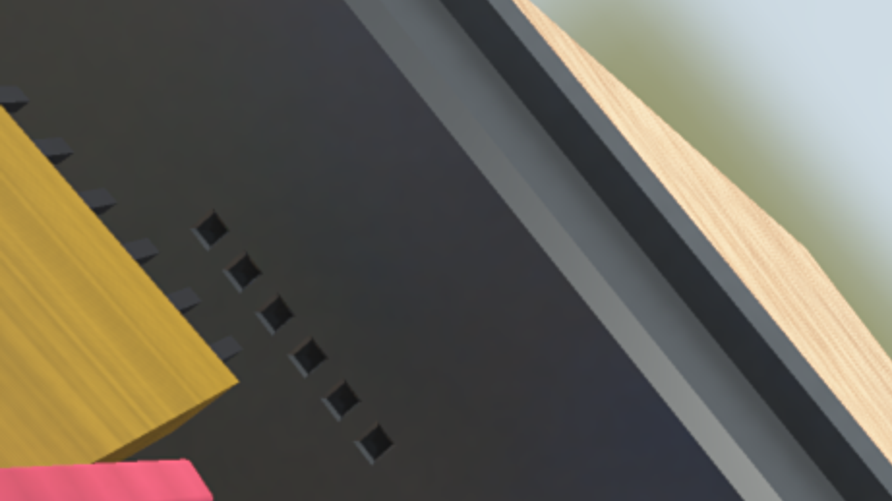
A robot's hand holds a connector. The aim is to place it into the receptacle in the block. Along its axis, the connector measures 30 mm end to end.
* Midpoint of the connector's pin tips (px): (125, 225)
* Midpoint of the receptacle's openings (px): (291, 335)
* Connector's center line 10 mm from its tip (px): (38, 246)
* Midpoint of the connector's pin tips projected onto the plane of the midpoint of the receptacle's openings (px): (229, 245)
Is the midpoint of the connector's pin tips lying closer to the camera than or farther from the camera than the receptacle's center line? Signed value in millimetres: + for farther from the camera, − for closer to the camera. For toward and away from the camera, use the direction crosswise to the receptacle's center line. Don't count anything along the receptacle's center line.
5.1
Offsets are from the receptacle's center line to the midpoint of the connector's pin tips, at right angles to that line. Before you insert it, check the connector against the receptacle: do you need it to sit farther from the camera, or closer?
Closer
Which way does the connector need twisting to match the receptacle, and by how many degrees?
Counterclockwise, 3.9°
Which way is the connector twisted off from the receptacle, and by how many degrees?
Clockwise, 3.9°
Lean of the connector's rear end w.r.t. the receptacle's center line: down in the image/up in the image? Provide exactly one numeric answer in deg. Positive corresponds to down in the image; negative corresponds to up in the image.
11.1
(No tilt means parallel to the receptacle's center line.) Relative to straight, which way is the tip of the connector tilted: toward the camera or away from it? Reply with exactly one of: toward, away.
away
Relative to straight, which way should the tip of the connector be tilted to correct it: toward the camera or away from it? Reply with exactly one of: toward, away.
toward
